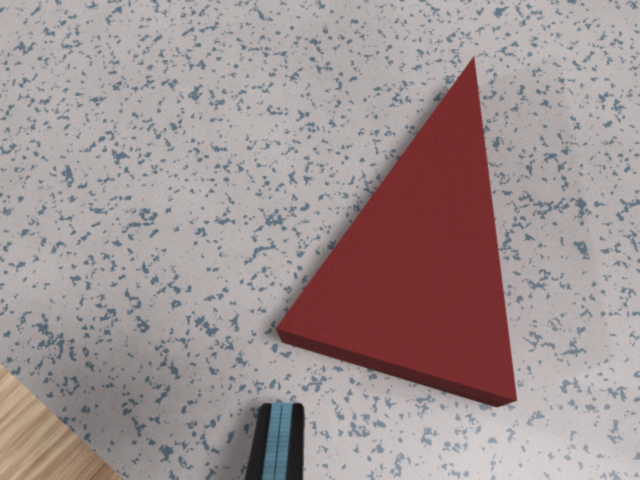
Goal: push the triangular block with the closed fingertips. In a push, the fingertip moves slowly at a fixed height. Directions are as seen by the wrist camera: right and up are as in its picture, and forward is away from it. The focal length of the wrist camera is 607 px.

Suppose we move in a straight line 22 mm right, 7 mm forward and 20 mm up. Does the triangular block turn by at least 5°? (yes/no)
no
